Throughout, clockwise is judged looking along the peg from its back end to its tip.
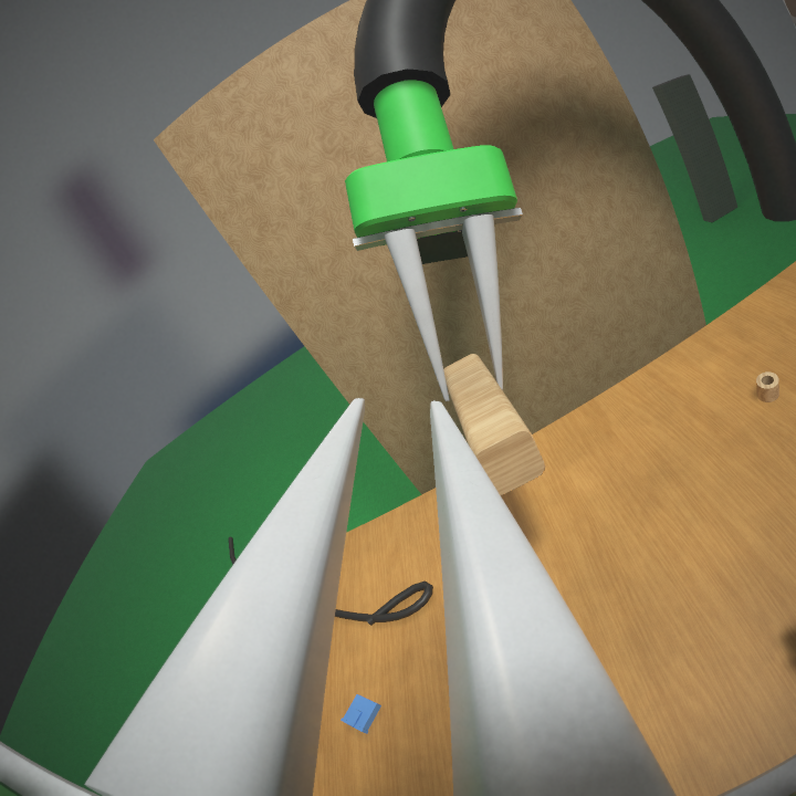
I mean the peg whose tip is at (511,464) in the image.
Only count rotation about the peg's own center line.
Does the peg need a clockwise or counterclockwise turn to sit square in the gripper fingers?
counterclockwise
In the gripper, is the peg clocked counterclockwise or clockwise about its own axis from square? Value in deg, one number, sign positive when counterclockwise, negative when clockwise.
-17
